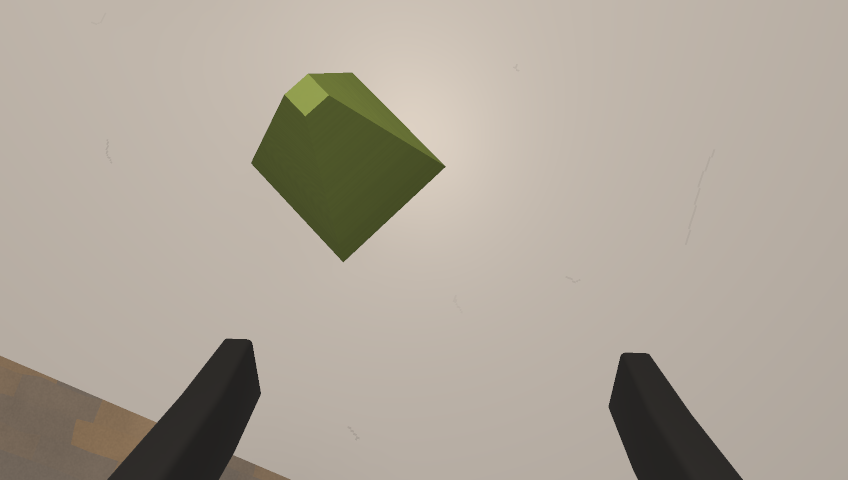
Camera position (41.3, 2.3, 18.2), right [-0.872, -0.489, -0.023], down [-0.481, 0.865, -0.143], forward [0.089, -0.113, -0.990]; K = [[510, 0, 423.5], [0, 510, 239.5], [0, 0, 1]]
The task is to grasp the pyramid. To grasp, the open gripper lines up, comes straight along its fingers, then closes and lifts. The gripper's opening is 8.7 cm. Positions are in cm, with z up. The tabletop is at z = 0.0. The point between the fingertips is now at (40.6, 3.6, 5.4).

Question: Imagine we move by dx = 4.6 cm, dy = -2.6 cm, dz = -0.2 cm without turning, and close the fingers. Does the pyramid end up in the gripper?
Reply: No.
